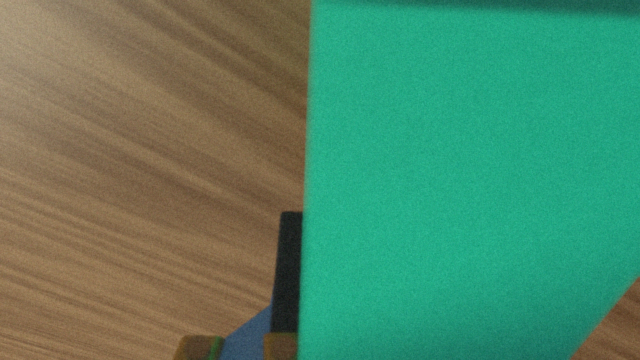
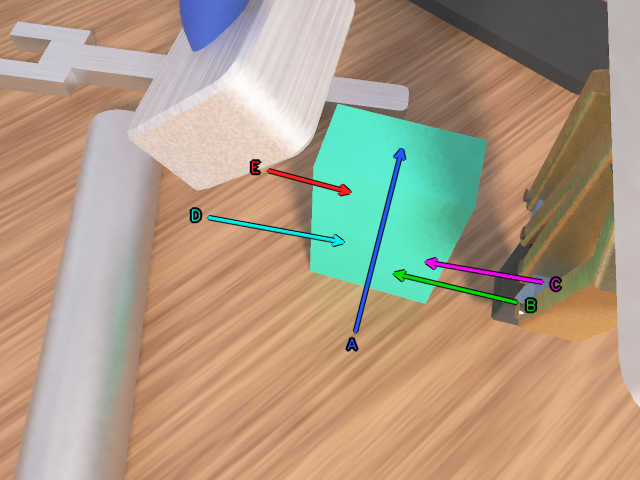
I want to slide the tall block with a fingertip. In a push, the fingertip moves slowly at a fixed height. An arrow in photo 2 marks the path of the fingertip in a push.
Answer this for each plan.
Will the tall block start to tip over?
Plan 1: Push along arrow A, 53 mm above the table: Yes.
